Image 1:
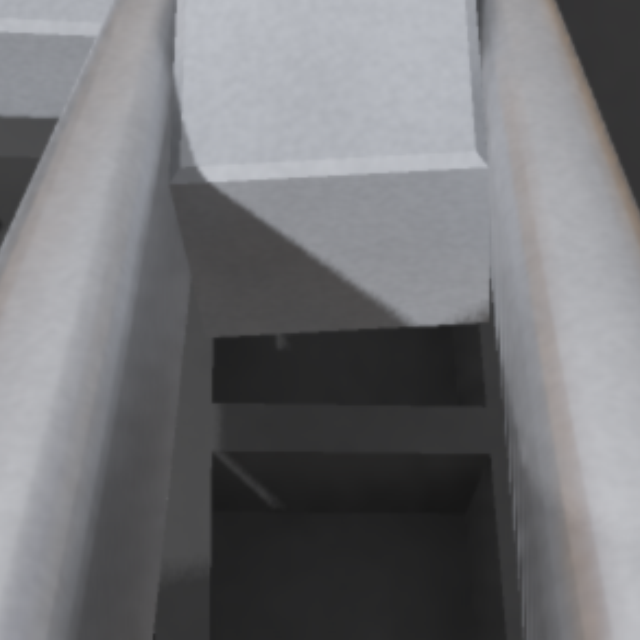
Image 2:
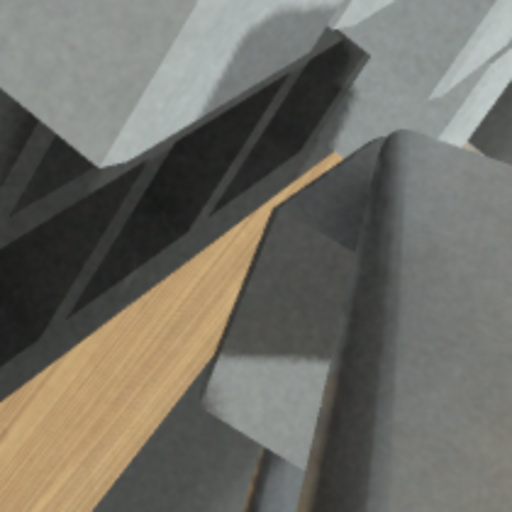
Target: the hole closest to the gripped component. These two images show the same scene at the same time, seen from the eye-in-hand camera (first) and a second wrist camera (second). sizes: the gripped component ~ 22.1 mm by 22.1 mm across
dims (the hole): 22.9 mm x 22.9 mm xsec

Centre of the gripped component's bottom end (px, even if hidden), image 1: (345, 209)
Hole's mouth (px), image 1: (346, 281)
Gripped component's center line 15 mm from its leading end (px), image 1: (334, 109)
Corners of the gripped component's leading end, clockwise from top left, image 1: (223, 110), (463, 97), (478, 317), (218, 332)
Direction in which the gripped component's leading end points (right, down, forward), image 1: [0.03, 0.65, 0.76]
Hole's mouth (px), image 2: (182, 191)
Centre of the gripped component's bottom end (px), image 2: (287, 261)
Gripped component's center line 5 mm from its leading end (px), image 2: (331, 288)
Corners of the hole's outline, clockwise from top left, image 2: (175, 141), (291, 70), (188, 232), (65, 320)
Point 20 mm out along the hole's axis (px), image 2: (343, 322)
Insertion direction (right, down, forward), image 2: [-0.78, -0.62, 0.09]
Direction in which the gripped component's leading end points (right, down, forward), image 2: [-0.86, -0.48, 0.19]
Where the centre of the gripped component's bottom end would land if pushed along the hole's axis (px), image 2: (187, 181)
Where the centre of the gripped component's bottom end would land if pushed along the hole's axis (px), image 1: (327, 285)
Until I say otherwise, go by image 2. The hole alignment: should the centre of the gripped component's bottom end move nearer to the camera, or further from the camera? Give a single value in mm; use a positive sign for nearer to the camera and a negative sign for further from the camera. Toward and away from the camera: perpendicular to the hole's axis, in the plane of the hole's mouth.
-1
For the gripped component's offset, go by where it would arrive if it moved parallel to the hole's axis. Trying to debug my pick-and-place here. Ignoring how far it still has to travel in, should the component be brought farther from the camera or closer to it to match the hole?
Farther
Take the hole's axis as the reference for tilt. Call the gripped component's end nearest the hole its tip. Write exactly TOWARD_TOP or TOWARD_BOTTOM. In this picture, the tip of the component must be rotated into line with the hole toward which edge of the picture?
TOWARD_TOP
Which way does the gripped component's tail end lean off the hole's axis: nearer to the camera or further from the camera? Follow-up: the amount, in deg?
Nearer, 7°
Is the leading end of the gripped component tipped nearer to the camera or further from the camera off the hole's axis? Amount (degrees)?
Further, 7°
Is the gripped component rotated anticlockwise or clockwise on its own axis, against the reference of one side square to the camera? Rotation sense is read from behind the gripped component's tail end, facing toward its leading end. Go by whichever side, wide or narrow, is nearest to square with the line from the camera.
Anticlockwise
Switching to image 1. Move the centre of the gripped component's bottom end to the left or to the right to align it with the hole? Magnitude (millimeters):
Right, 1 mm
